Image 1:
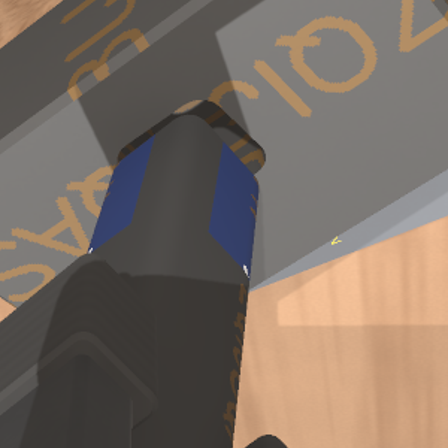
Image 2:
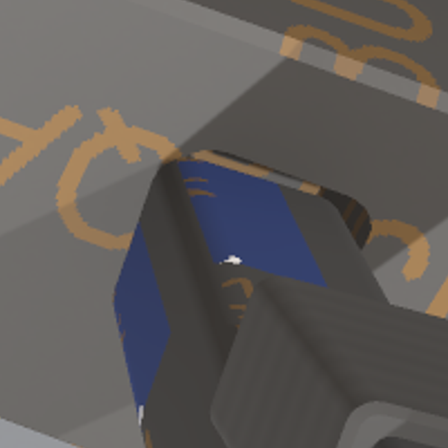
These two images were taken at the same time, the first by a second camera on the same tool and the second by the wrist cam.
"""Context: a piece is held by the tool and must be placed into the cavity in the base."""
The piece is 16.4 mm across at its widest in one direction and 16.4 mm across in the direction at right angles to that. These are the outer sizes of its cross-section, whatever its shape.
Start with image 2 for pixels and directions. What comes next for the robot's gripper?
Swing the piece's tail end 7° to the left and 19° away from the viewer, pivoting on its tip. Twist it 3° clockwise, as seen from its tail end. Shift the piece 2 mm to the right. Then slide it straight in.
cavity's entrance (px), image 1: (192, 159)
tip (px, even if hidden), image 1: (186, 180)
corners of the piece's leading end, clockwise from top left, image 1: (110, 172), (191, 110), (262, 188), (180, 246)
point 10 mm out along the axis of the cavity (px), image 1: (201, 207)
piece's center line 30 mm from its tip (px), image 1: (162, 291)
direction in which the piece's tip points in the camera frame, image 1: [0.12, -0.50, 0.86]
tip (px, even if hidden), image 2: (226, 262)
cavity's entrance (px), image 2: (246, 247)
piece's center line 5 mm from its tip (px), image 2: (233, 283)
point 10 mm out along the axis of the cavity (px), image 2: (247, 322)
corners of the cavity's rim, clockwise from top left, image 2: (189, 138), (385, 209), (301, 351), (115, 283)
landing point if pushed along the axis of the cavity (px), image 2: (226, 242)
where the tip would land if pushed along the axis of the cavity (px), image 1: (183, 167)
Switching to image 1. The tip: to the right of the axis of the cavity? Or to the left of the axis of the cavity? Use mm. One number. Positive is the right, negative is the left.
-1
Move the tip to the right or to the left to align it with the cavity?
right
